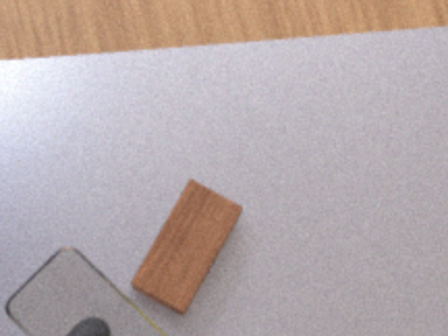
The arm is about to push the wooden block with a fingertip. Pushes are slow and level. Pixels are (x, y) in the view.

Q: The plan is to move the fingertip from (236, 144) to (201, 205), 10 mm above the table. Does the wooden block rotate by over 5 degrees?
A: No
